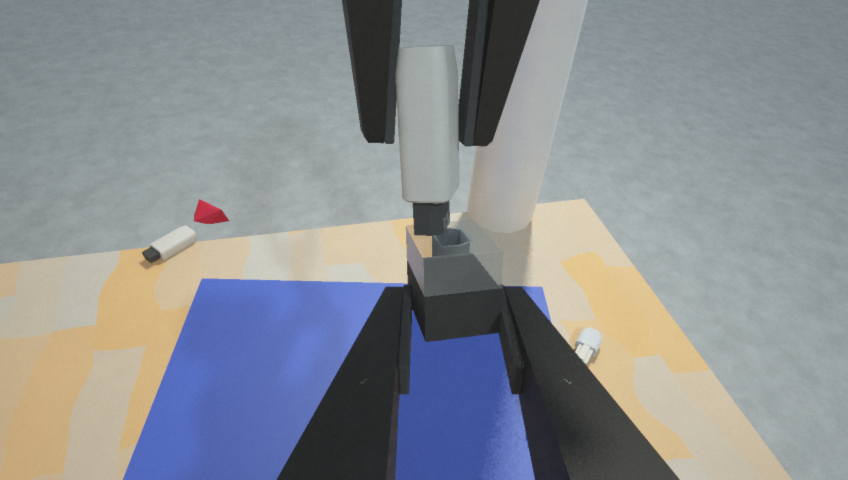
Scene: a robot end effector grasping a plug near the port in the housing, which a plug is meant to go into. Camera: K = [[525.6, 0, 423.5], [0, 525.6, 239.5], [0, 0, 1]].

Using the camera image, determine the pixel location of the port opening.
(451, 236)
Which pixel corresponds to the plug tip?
(433, 227)
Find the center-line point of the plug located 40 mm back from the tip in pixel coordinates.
(427, 69)
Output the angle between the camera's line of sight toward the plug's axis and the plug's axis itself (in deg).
70°
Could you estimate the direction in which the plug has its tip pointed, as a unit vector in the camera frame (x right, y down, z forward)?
[0.04, 0.93, 0.36]
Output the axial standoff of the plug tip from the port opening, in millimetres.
2.9 mm
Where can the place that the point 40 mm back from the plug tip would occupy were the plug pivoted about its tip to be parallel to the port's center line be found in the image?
(431, 69)
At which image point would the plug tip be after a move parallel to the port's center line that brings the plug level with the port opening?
(433, 238)
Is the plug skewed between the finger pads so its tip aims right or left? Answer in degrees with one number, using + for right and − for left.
6
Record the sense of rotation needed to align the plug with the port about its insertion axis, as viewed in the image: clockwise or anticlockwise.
anticlockwise
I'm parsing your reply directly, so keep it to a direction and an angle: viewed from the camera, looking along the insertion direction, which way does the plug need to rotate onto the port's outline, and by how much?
counterclockwise 25°
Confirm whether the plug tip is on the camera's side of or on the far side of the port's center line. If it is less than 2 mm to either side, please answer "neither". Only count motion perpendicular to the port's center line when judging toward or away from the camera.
neither
